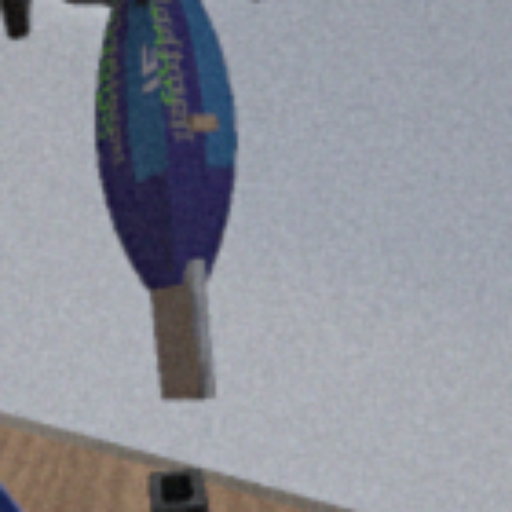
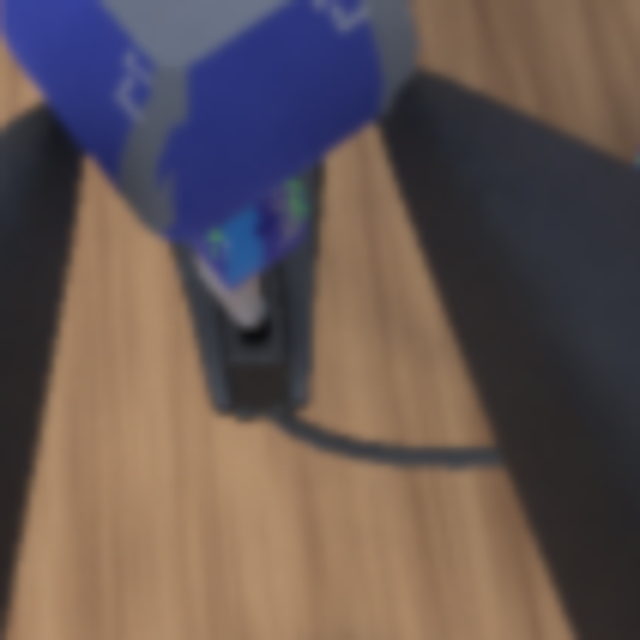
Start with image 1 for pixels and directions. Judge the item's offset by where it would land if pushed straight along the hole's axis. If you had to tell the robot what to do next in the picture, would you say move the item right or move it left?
I'd say move it left.
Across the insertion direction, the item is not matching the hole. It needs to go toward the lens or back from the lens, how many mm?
Toward the lens, 4.4 mm.
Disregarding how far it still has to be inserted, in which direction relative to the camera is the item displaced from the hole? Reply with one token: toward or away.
away
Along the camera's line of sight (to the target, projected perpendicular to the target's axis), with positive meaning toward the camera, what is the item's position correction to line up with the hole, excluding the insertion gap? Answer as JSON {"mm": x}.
{"mm": 4.4}
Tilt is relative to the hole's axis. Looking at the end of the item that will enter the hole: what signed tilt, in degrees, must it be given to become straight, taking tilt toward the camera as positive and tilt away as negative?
-9°
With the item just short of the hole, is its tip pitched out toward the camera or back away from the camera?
Out toward the camera
